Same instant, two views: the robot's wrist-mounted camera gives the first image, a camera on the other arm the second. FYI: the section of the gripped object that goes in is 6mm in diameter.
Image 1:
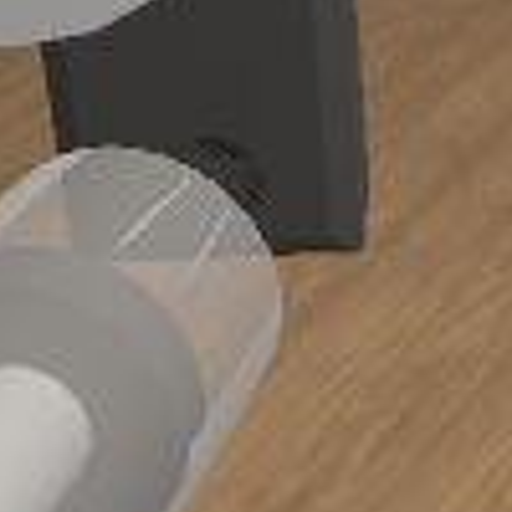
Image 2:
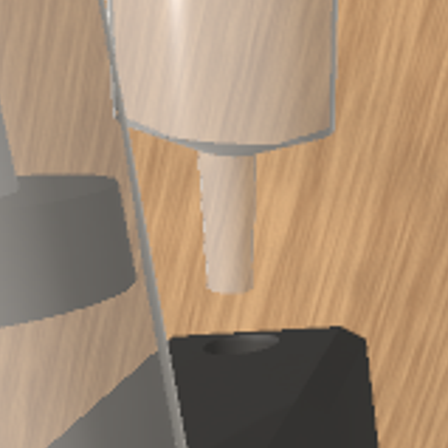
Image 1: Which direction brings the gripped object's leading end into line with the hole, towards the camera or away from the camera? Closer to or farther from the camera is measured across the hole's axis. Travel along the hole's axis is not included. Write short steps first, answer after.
Image 1: tip at (200, 205), hole at (212, 184)
Image 2: tip at (229, 286), hole at (241, 344)
Let g be the gap along the axis, d the offset away from image 1's camera, and s the offset to the right in image 1
s ≈ -0.5 mm
In image 1 it looks 1.9 mm out along the axis: 0.43 g + 0.9 d = 1.9
In image 2 it looks 6.4 mm out along the axis: 0.97 g + 0.2 d + 0.14 s = 6.4
Solving: g = 6.9 mm, d = -1.2 mm
Answer: Away
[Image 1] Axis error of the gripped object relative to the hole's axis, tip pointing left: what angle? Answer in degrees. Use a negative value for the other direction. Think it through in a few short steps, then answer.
Tip at (200, 205)
30 mm back along its center line: (76, 362)
If it were straight, that would be at (152, 396)
The difference has a component of 82.2 px left
At about 15.25 px/mm, that's 82.2 / 15.25 = 5.4 mm
Its rear end leans asin(5.4 / 30) = 10° that way, so its tip points right
Answer: -10
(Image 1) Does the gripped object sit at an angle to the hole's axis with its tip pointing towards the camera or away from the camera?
Away
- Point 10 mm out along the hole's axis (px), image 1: (199, 237)
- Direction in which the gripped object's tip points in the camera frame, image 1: [0.13, -0.42, 0.90]
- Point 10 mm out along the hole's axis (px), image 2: (227, 257)
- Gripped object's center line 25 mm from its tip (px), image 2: (225, 52)
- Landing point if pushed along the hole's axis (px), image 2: (239, 347)
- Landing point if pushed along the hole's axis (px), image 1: (209, 170)
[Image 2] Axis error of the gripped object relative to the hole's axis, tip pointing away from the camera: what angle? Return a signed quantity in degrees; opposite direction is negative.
7
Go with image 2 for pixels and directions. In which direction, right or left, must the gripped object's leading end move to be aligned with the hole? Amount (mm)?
Right, 0.3 mm
